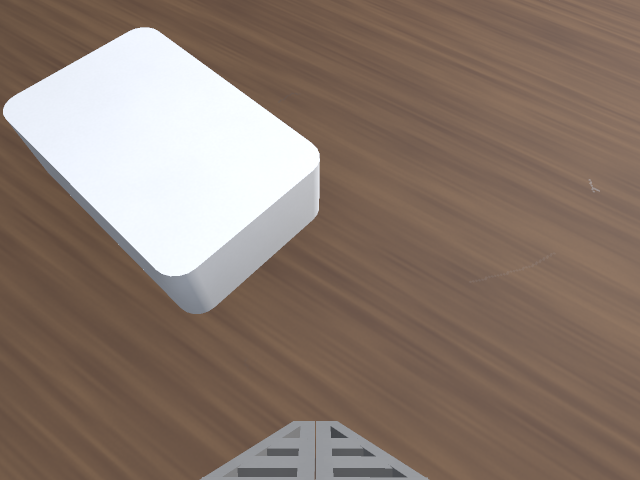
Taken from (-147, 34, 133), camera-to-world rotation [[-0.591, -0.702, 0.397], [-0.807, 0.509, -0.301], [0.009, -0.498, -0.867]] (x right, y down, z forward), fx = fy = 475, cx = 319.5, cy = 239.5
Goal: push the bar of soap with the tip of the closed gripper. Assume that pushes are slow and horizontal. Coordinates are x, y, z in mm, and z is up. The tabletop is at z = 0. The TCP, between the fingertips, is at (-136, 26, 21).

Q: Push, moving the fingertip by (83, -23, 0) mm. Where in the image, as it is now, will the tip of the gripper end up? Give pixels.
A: (215, 155)

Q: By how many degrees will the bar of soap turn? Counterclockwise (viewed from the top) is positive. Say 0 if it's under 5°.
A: 11
